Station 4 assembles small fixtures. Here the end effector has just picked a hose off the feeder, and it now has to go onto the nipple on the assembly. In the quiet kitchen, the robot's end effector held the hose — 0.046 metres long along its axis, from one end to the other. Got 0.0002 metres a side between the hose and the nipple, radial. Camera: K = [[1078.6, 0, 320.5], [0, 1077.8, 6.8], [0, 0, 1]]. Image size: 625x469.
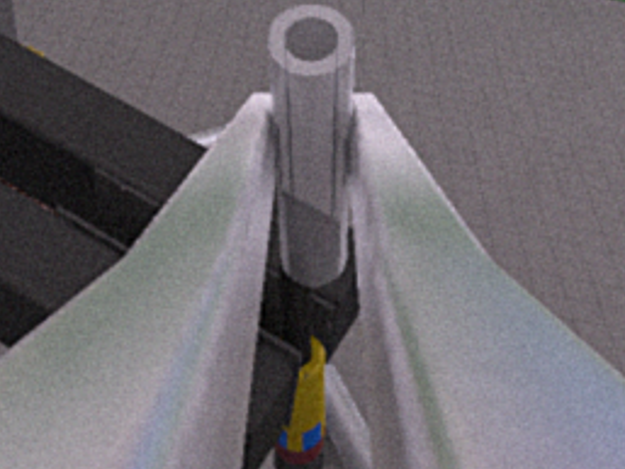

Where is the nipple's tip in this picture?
[294, 259]
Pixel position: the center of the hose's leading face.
[313, 256]
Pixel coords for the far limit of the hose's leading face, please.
[313, 227]
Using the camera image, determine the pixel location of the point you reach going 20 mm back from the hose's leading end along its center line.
[312, 178]
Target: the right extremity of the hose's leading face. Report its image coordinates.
[346, 256]
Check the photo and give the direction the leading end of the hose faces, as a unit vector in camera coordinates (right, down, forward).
[0.00, 0.62, 0.79]
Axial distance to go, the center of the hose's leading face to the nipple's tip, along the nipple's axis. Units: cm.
0.5 cm
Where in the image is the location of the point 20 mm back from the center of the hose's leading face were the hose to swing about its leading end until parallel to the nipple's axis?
[313, 152]
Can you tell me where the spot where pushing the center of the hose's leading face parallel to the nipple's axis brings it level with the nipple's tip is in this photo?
[313, 280]
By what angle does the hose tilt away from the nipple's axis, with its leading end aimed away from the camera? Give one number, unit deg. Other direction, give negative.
10
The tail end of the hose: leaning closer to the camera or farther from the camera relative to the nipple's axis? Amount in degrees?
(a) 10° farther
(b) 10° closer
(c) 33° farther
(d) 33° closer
b
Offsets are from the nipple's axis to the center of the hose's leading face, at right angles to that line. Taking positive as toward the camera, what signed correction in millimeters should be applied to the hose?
-3 mm
